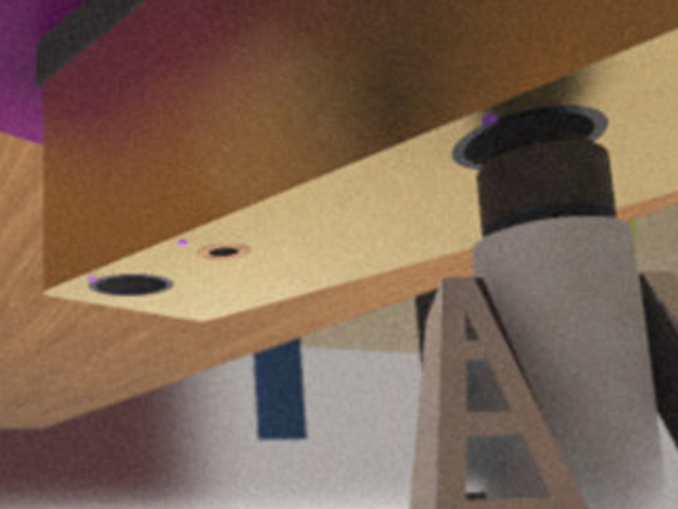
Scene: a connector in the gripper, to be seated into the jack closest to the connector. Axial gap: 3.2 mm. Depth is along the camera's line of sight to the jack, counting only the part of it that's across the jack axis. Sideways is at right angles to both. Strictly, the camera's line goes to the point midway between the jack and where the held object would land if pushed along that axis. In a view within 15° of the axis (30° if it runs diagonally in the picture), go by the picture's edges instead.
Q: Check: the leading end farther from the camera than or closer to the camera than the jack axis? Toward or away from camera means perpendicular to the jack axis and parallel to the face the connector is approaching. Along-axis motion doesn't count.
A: closer
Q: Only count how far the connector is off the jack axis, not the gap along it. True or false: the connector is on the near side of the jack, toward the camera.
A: True
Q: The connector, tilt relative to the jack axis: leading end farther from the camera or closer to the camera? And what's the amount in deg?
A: farther, 1°
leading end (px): (538, 151)
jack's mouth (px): (526, 141)
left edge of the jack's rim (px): (463, 155)
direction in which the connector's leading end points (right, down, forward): [0.00, -0.98, 0.20]
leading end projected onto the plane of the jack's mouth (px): (535, 131)
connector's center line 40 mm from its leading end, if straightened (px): (575, 425)
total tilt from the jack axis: 2°
